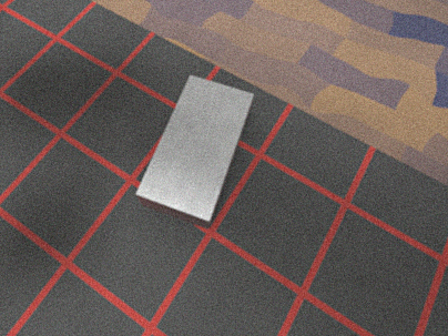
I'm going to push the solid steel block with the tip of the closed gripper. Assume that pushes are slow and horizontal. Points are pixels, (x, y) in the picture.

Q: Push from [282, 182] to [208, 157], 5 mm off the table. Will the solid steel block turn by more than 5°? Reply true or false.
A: false
